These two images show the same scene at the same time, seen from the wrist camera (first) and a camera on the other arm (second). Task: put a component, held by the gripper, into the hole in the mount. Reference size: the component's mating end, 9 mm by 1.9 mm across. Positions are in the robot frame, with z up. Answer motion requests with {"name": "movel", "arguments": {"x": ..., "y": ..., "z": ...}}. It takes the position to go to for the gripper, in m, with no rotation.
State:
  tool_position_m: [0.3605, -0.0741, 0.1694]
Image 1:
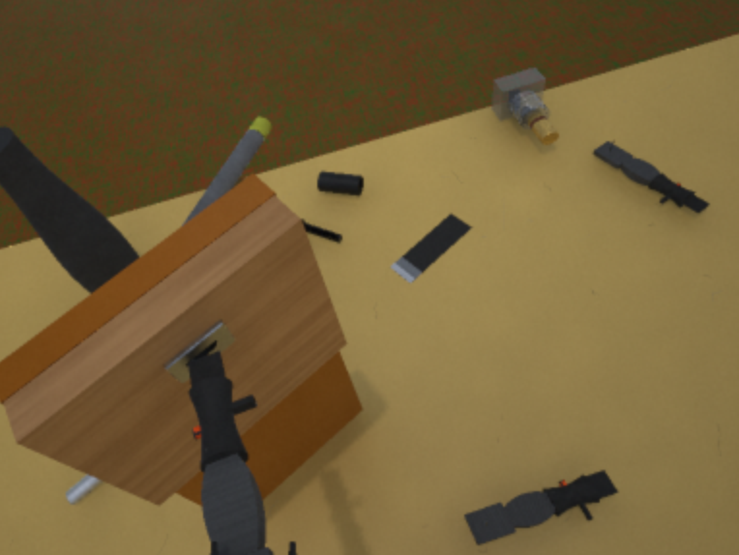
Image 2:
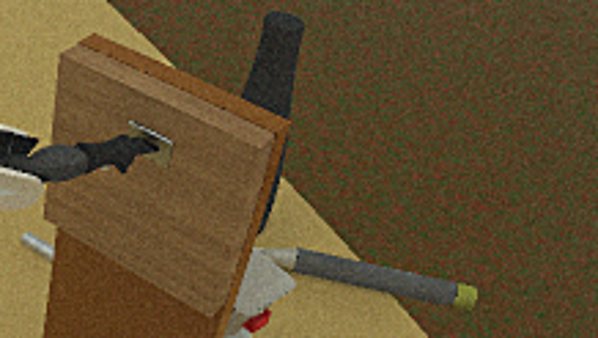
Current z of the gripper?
0.1694 m
